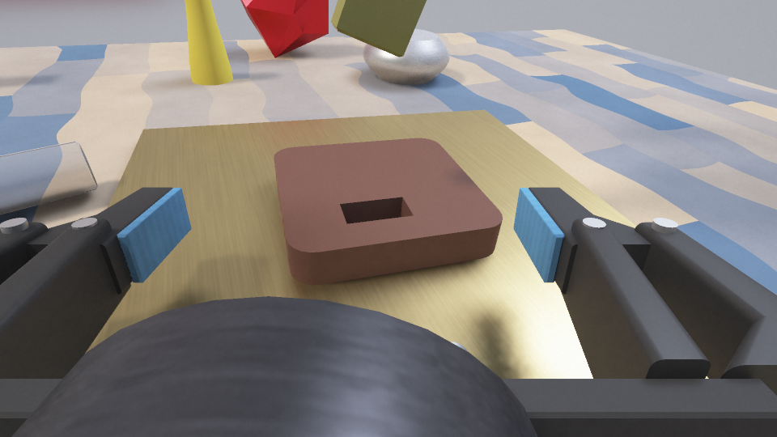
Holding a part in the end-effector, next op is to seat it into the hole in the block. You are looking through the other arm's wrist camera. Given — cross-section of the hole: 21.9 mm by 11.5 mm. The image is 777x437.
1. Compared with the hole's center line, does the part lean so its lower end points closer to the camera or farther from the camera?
closer

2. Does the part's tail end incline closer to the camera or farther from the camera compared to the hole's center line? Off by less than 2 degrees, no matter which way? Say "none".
farther

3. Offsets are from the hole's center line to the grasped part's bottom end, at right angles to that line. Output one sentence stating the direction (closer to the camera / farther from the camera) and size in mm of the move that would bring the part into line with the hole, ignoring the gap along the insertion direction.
Move it 16 mm closer to the camera.

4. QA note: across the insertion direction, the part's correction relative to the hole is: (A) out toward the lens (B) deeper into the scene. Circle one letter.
A

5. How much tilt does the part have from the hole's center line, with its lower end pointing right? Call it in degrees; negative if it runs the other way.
-20

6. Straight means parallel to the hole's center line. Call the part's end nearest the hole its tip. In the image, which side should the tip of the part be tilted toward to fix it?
Right

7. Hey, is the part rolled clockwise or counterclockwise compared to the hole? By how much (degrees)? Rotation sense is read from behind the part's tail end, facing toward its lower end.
clockwise, 2 degrees

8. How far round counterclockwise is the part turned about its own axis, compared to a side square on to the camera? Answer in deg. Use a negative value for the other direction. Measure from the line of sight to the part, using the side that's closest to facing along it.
15

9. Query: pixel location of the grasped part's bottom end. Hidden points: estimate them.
[366, 41]

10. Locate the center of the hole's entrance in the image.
[376, 209]

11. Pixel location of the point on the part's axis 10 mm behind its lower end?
[379, 6]

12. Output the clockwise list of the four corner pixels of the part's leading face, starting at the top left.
[333, 25], [391, 50], [398, 57], [337, 31]

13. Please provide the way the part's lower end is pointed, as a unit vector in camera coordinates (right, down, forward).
[-0.39, 0.81, 0.43]

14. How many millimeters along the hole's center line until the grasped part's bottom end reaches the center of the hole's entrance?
48 mm

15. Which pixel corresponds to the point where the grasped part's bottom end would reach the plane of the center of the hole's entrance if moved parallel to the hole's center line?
[363, 183]

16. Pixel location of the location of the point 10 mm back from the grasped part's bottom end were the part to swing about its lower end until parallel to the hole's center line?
[366, 3]

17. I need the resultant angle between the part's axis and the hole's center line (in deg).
21 degrees
